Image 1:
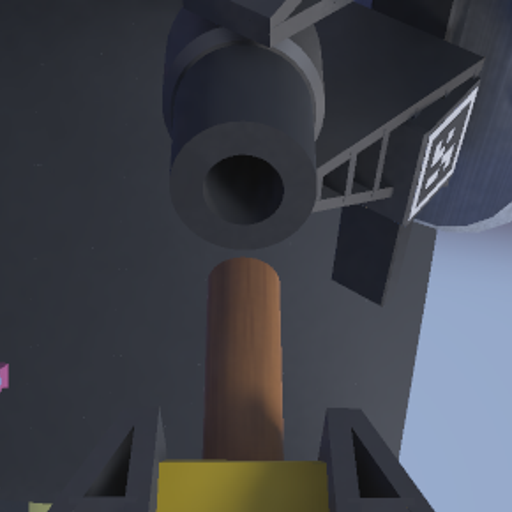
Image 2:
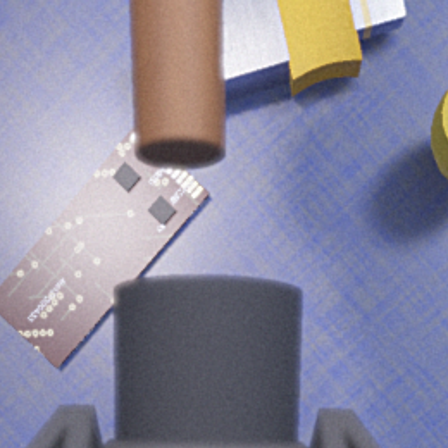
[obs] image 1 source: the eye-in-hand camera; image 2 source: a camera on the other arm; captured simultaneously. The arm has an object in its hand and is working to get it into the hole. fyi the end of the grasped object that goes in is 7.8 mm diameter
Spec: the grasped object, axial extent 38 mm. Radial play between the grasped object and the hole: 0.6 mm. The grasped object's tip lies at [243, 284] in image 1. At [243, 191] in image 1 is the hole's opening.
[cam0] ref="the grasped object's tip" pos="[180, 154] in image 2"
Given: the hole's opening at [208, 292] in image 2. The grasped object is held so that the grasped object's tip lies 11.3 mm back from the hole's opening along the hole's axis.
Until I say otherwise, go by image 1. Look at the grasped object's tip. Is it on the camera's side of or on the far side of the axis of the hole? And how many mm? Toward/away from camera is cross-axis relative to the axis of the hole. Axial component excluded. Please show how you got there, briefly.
Image 1: tip at [243, 284], hole at [243, 191]
Image 2: tip at [180, 154], hole at [208, 292]
Let g be the gap along the axis, d the offset away from image 1's camera, and s the offset to the right in image 1
s ≈ 0.0 mm
In image 1 it looks 9.0 mm out along the axis: 0.62 g + 0.78 d = 9.0
In image 2 it looks 11.2 mm out along the axis: 0.99 g + 0.16 s = 11.2
Solving: g = 11.3 mm, d = 2.5 mm
Answer: Far side, 2.5 mm

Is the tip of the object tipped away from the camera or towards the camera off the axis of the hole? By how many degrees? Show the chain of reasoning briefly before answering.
Tip at [243, 284]
20 mm back along its center line: [243, 445]
If it were straight, that would be at [243, 441]
The difference has a component of 4.2 px away from the camera
At about 5.75 px/mm, that's 4.2 / 5.75 = 0.7 mm
Its tail end leans asin(0.7 / 20) = 2° that way, so its tip points towards the camera
Answer: Towards, 2 deg
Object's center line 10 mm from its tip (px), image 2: [176, 26]
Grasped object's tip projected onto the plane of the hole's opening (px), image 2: [179, 292]
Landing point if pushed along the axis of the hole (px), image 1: [243, 210]

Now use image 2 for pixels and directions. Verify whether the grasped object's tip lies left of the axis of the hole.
Yes

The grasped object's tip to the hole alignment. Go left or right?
Right
